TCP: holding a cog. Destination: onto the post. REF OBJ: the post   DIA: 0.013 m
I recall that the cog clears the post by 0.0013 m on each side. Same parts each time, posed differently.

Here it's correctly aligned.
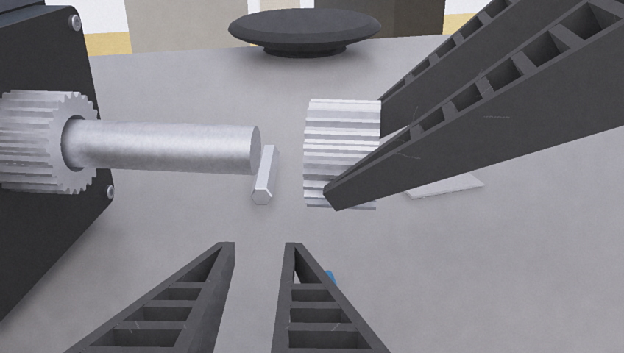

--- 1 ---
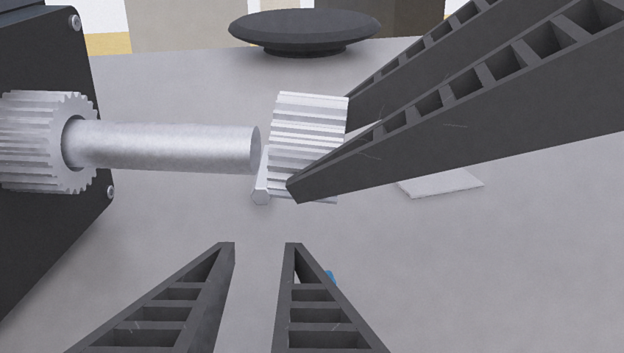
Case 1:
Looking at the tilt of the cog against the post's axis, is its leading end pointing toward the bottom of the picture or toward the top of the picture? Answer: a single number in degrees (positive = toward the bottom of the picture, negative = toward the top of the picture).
-4
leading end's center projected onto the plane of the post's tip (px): [256, 143]

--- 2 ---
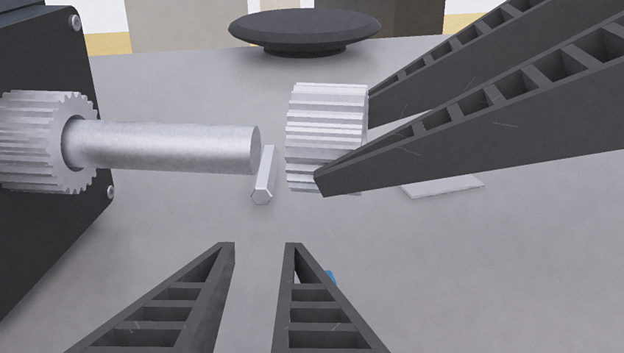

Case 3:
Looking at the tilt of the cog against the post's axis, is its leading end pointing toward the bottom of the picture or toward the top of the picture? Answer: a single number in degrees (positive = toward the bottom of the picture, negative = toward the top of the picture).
-1
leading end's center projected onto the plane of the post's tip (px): [255, 135]

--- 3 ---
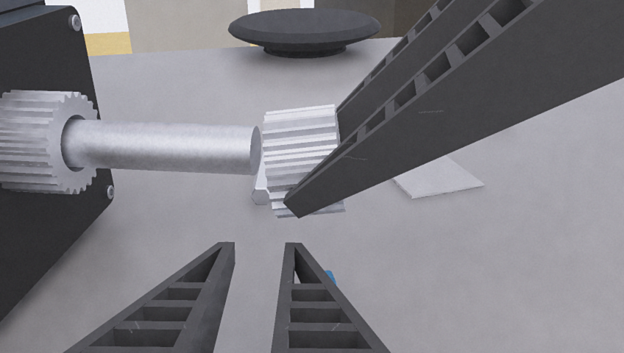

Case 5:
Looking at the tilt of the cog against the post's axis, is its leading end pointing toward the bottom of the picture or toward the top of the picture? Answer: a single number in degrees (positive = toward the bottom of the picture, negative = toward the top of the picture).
8
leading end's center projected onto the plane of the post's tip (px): [255, 164]

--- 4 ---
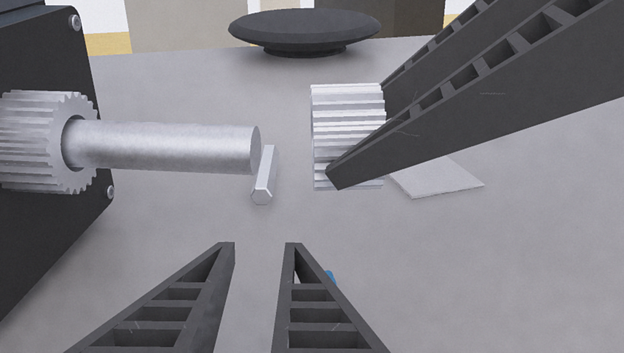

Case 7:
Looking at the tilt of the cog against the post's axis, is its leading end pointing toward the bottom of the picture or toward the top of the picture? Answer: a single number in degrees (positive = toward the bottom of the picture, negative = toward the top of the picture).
4
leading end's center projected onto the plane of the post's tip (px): [258, 136]

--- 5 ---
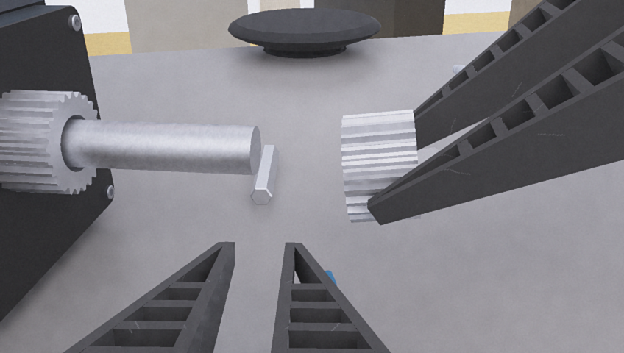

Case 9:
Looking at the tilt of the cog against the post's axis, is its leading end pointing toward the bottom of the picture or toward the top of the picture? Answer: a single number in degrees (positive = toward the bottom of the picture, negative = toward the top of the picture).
7
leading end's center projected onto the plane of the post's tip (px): [256, 164]
